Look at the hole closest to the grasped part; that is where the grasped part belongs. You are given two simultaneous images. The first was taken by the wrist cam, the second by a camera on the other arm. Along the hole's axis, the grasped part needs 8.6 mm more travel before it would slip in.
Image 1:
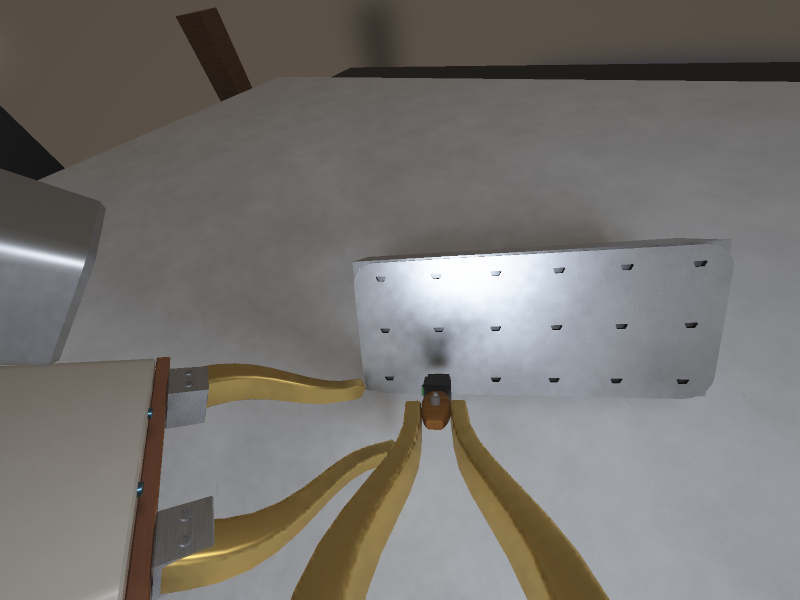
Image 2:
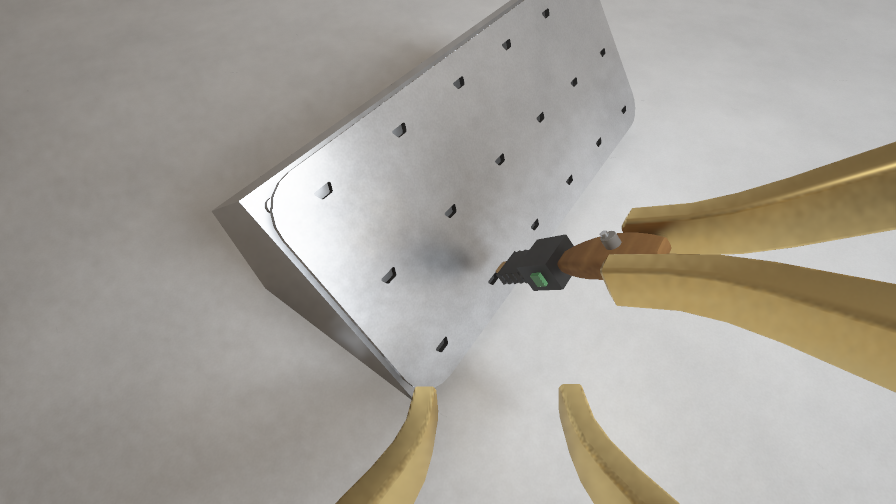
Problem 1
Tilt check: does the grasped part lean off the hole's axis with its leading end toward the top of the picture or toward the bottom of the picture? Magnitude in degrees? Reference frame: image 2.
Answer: Down, 6.2°
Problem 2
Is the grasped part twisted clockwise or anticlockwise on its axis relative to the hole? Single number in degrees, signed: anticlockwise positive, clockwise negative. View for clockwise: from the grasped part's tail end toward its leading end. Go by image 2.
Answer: 0.0
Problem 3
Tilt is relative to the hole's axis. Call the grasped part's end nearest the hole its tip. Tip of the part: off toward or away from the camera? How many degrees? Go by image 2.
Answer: Away, 5.8°
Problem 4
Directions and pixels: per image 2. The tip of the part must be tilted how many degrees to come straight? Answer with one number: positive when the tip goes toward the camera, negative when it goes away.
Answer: +5.8°
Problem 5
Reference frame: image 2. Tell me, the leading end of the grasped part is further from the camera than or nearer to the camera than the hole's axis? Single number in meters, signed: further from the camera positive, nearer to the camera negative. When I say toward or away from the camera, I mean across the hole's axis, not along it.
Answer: -0.006
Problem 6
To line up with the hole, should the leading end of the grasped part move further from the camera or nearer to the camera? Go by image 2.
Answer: Further
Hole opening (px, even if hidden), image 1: [441, 378]
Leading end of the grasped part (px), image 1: [439, 375]
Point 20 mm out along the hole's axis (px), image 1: [440, 394]
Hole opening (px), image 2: [493, 279]
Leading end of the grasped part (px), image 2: [500, 268]
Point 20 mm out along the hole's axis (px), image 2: [531, 282]
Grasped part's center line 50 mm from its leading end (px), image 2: [610, 256]
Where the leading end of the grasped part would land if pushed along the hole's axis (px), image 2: [484, 268]
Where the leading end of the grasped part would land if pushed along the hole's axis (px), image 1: [439, 369]
